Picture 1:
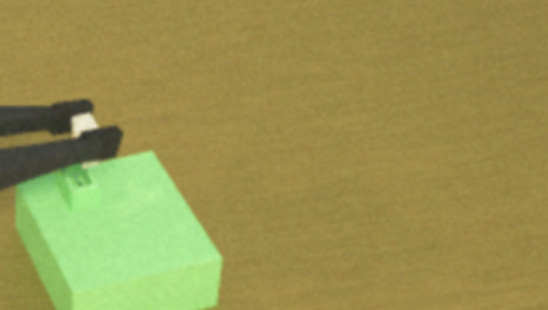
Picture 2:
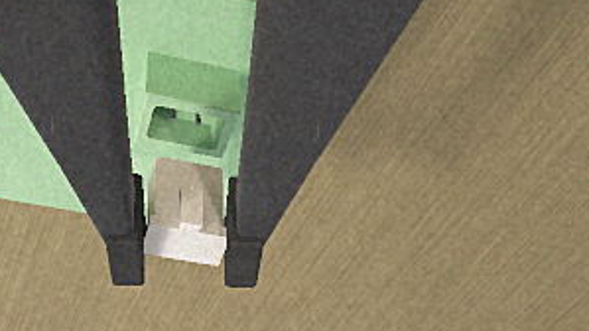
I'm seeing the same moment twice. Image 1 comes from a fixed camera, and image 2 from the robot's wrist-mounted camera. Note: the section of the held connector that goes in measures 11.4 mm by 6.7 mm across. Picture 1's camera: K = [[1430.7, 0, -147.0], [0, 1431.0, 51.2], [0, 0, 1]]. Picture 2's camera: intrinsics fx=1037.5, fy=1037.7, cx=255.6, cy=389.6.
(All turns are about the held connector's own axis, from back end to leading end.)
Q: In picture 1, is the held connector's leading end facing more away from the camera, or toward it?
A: away
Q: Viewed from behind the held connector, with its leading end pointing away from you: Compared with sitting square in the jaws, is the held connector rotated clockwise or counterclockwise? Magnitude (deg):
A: clockwise, 13°
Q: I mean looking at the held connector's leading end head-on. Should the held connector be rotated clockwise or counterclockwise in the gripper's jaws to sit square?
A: clockwise
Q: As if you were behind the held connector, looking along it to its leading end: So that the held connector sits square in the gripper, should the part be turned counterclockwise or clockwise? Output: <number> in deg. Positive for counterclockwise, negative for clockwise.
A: 13
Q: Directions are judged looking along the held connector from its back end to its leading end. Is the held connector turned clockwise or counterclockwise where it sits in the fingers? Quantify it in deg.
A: clockwise, 13°
